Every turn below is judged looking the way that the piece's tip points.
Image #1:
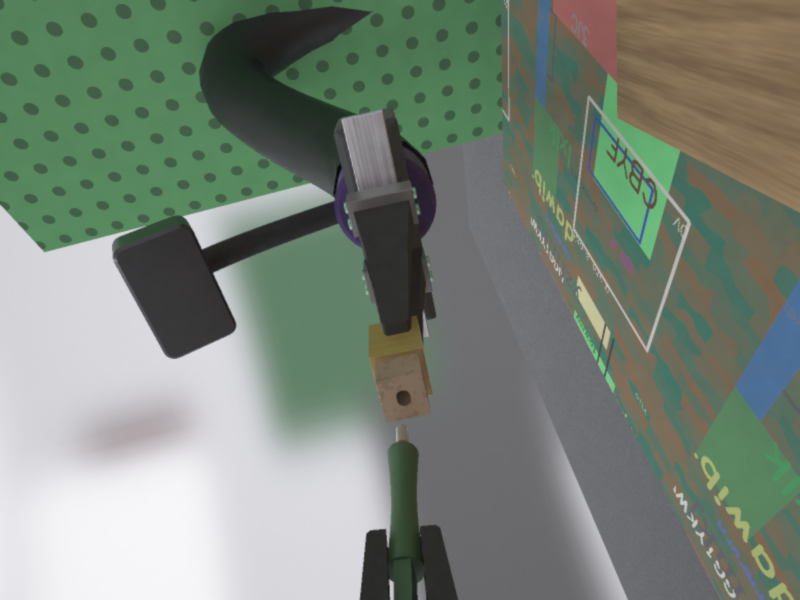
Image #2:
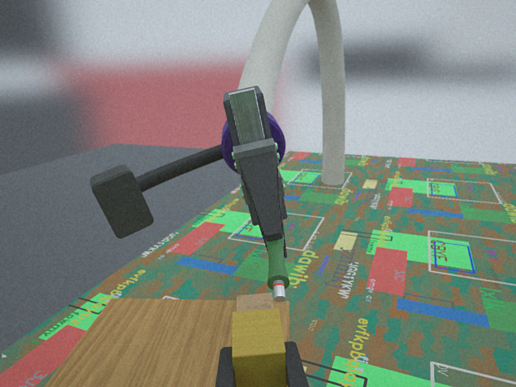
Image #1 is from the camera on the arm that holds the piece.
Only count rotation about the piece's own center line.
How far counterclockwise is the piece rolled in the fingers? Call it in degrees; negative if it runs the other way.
+8
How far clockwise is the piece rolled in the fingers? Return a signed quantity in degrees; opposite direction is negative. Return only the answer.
-8
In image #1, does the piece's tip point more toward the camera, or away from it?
Away
